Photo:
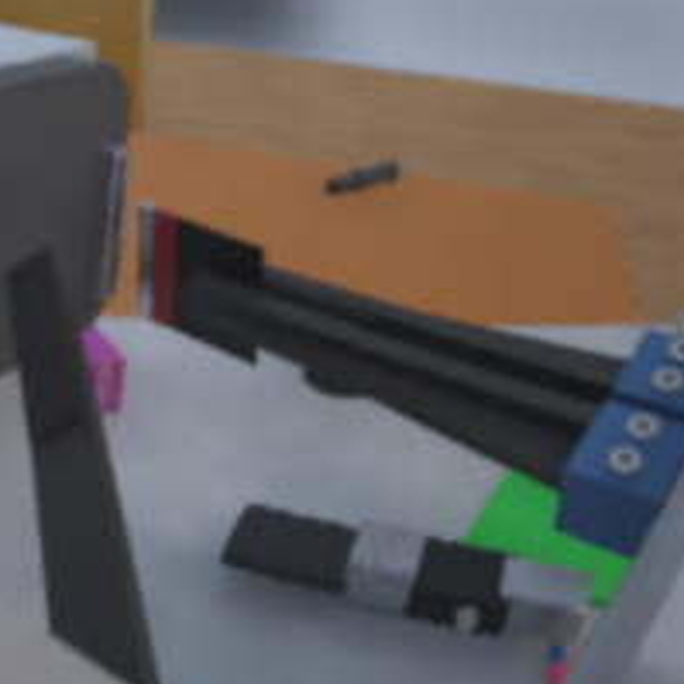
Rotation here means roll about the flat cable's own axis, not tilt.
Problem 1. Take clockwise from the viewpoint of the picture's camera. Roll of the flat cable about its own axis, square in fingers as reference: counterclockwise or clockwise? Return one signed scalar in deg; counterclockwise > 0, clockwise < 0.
-9.1
